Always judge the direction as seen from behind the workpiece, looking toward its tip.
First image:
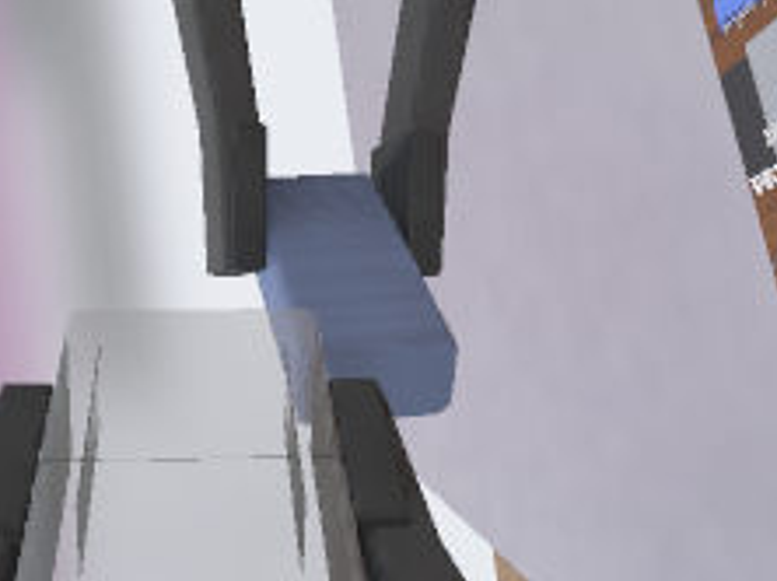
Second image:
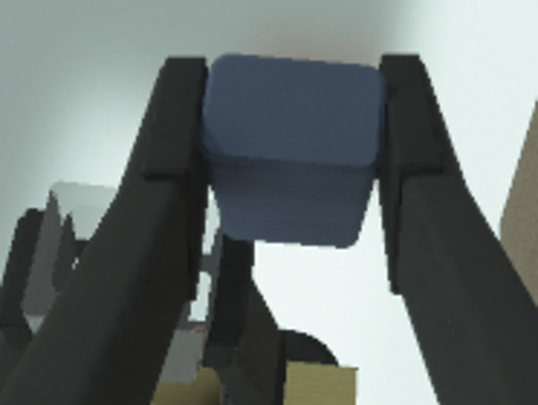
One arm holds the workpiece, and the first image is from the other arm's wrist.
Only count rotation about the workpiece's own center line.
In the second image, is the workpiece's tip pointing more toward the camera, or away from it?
away
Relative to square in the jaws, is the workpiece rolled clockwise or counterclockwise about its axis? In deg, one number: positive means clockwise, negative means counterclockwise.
6
